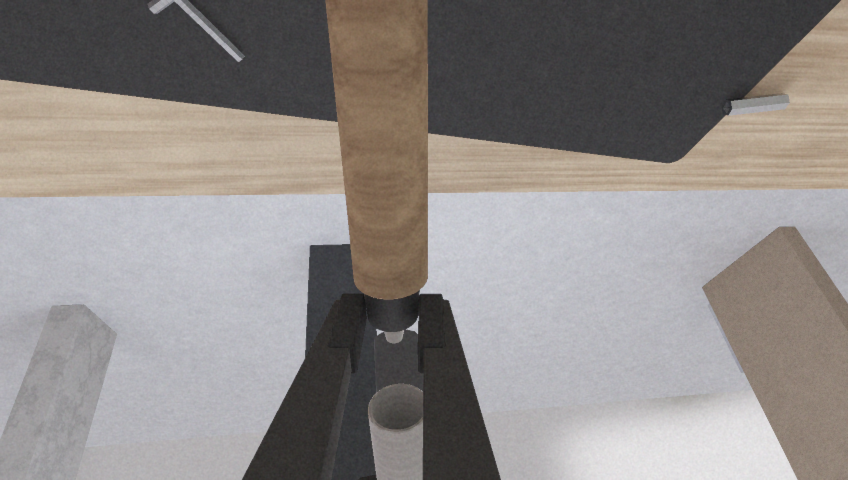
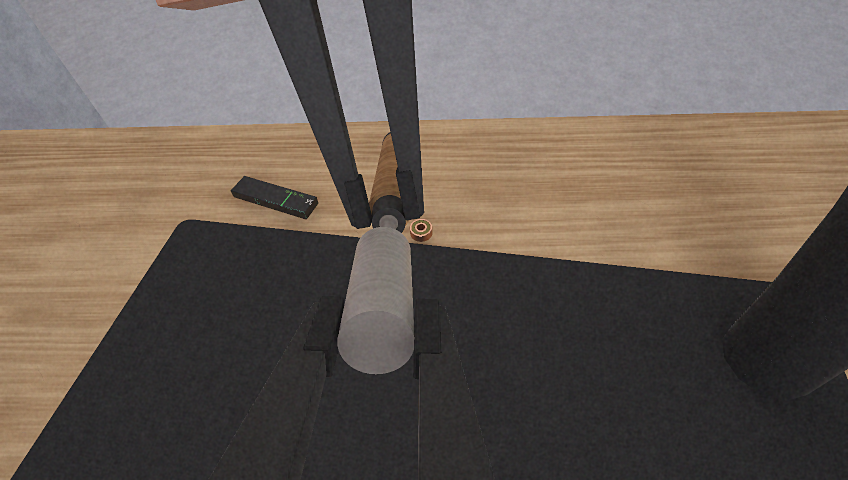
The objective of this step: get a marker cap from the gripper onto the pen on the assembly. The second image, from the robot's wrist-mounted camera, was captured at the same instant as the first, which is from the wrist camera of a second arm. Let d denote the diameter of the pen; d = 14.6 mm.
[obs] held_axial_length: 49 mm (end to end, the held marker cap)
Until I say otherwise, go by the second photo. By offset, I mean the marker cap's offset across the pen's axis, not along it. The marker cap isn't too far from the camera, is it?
No, it isn't.
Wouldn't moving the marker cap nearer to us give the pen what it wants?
No
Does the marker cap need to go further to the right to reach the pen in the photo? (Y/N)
Y
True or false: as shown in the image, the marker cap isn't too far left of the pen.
False
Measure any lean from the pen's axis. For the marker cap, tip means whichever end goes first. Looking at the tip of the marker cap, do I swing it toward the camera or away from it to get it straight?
Toward
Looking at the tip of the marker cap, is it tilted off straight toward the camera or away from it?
Away
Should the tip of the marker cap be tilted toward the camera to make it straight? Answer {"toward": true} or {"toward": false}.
{"toward": true}
